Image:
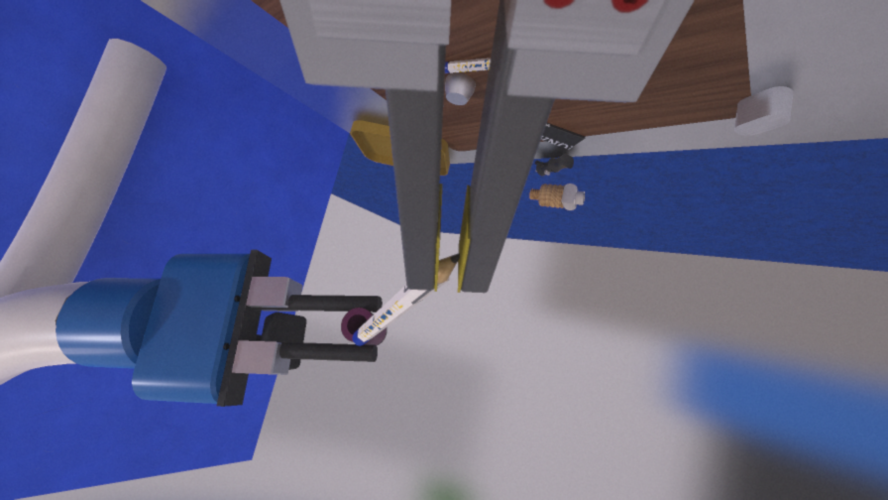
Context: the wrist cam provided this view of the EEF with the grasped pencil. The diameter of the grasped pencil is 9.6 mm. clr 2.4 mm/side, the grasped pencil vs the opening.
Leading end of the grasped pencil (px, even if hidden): [359, 338]
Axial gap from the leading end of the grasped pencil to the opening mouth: 10 mm
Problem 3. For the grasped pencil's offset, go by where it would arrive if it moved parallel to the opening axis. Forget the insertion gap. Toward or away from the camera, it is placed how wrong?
Too much toward the camera
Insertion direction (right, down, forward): [0.13, 0.33, 0.93]
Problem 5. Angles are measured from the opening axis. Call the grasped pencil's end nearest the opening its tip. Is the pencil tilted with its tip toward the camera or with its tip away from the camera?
It's tilted 28° with its tip away from the camera.
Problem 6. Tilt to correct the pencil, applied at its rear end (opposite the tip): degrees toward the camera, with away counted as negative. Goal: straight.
-28°
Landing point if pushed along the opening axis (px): [364, 340]
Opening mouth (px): [357, 324]
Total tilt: 32°
